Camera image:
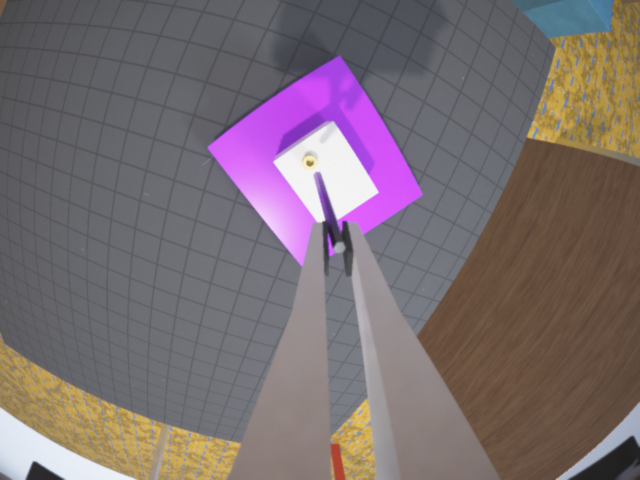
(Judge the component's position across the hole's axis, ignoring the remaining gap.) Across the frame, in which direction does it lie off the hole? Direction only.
right

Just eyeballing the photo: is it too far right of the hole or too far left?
It's too far right.

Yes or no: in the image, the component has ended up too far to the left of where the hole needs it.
No

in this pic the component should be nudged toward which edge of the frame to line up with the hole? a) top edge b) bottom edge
a

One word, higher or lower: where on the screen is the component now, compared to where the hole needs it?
lower

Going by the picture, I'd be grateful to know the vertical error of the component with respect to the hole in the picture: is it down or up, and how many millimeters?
Down, 2.7 mm

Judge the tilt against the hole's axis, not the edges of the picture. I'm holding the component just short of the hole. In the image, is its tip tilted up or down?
Up

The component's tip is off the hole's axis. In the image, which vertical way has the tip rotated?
Up

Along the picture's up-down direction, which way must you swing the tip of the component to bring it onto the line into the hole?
Downward
